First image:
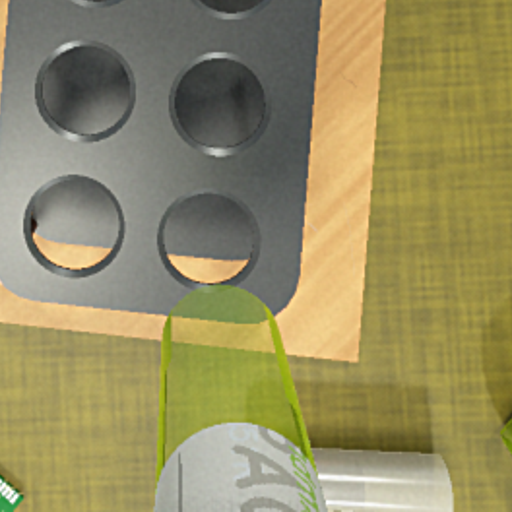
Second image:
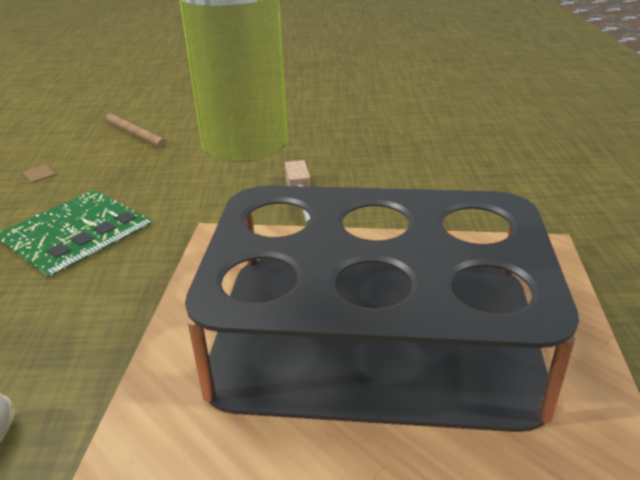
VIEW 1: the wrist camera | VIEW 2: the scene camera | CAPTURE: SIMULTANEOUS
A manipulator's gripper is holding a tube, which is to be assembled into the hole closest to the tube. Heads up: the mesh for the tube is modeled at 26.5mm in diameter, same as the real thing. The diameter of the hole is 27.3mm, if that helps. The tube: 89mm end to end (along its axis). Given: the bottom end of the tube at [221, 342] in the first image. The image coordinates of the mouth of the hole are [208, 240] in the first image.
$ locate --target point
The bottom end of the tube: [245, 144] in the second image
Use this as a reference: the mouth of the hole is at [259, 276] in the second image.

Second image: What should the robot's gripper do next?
It's lined up and straight, so push it straight in.
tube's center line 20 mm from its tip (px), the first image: [227, 403]
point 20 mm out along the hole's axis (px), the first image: [212, 272]
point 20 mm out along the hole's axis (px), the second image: [254, 229]
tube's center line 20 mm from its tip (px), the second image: [238, 82]
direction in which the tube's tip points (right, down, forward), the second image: [0.03, 0.83, 0.56]
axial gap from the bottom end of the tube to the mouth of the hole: 51.8 mm
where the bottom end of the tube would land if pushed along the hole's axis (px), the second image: [259, 276]
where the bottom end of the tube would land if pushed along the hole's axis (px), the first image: [209, 240]
